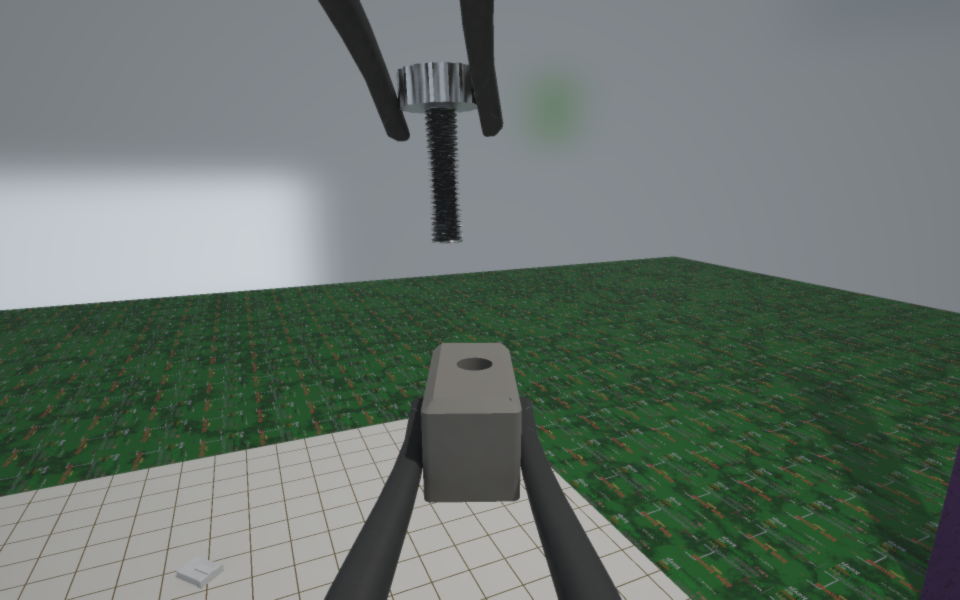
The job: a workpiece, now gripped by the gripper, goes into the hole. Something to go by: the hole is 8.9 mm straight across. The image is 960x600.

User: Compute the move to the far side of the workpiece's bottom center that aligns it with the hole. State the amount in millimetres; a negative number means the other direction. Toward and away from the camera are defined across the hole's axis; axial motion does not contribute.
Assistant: -8.2
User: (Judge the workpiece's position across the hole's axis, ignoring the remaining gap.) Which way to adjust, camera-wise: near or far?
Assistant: Near.
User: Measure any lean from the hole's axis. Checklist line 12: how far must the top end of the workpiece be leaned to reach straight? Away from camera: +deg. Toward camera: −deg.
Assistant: -2°
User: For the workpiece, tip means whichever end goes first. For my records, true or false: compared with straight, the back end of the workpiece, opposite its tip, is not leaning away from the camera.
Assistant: False
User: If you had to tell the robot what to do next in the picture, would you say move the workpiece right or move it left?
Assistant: I'd say move it right.
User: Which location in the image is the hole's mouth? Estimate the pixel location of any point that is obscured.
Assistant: [474, 363]
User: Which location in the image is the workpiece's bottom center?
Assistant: [447, 241]
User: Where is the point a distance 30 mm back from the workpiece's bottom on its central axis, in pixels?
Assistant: [440, 113]
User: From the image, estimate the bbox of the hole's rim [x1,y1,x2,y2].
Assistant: [456, 357, 492, 370]
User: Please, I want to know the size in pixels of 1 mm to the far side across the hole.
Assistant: 1.5
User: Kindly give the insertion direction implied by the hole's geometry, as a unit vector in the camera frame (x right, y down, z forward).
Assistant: [0.00, 0.97, 0.25]
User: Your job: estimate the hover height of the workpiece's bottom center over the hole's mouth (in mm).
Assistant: 28.8 mm
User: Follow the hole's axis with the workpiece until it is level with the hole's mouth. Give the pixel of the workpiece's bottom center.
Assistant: [449, 352]
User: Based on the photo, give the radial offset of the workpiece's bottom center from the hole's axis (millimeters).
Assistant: 10.4 mm
